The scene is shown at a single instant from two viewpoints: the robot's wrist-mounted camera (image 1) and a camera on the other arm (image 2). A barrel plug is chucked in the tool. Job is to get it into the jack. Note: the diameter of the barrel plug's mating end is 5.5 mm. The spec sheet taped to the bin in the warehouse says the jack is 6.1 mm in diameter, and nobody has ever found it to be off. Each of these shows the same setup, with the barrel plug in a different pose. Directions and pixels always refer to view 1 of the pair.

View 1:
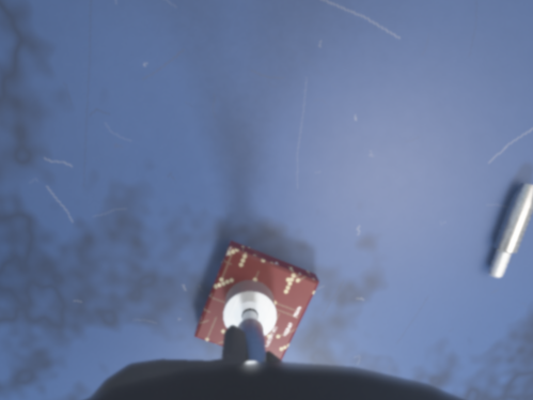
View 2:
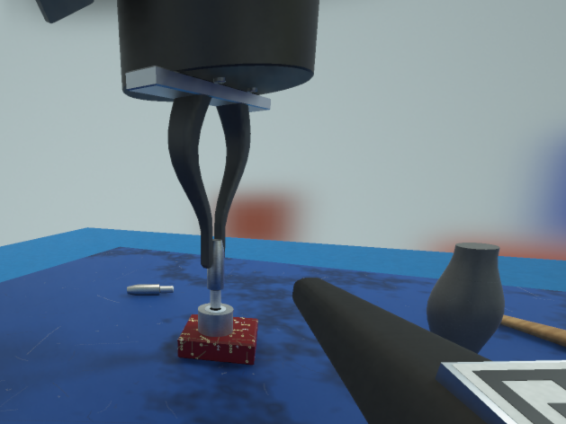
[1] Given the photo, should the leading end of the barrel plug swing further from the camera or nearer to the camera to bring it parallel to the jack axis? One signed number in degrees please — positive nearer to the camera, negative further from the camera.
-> 0

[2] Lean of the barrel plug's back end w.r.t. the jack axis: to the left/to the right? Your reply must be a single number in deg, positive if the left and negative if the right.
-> 0

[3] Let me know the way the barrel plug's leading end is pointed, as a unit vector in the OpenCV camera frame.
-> [-0.06, -0.37, 0.93]

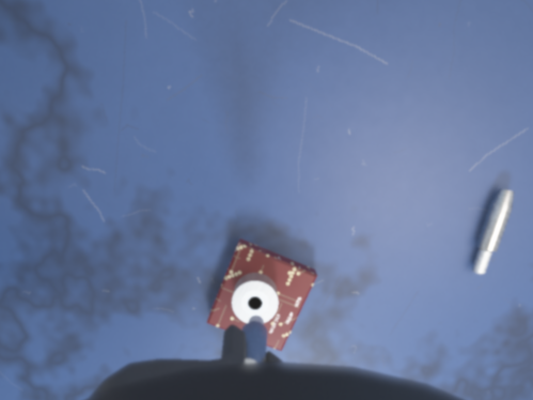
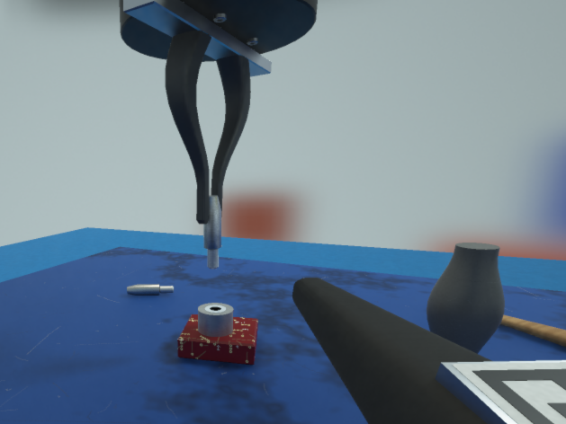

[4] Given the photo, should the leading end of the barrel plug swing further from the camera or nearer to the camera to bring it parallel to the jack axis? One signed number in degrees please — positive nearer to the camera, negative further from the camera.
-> +2

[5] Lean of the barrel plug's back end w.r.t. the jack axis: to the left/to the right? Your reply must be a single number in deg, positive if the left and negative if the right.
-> +3

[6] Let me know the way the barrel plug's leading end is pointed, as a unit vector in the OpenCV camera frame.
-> [0.02, -0.30, 0.95]
